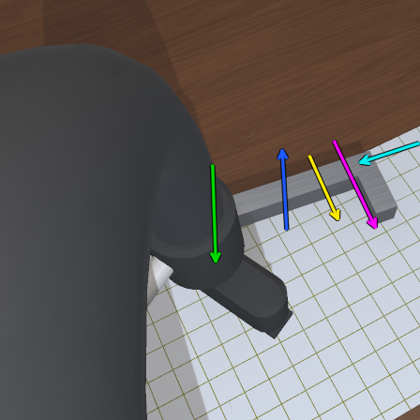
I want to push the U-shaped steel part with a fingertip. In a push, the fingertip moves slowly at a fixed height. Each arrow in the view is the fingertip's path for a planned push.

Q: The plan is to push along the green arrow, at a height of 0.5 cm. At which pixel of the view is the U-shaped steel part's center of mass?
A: (296, 202)

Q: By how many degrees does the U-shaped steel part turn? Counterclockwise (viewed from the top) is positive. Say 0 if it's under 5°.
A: 24
